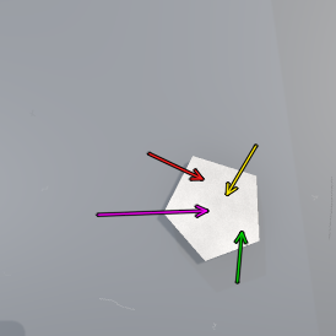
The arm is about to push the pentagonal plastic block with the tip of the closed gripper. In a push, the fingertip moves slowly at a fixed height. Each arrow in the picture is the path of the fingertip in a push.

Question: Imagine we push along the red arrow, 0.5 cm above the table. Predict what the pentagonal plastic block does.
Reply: It slides, and turns clockwise by about 20° (seen from above).
